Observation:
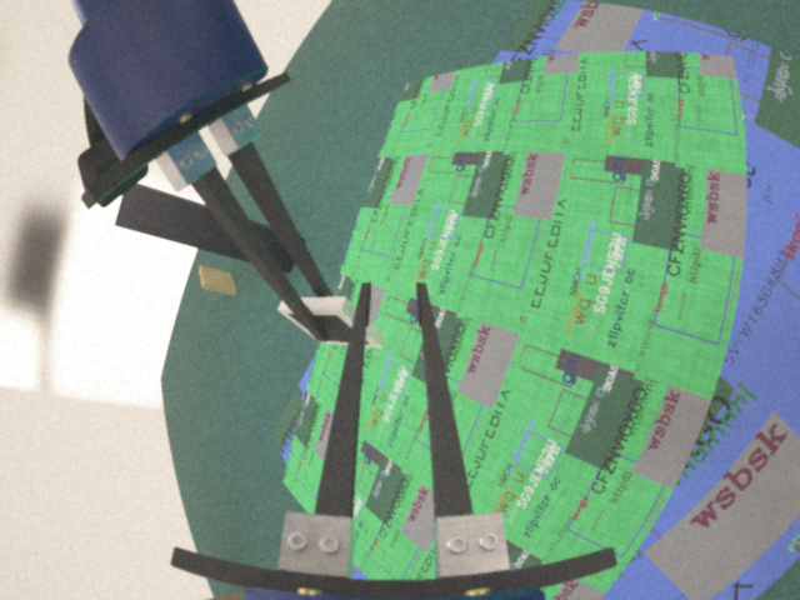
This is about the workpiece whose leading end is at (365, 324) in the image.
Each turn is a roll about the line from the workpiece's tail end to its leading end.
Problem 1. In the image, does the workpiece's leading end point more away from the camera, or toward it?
toward
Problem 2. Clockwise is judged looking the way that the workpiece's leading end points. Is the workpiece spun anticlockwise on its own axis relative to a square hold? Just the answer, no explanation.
no
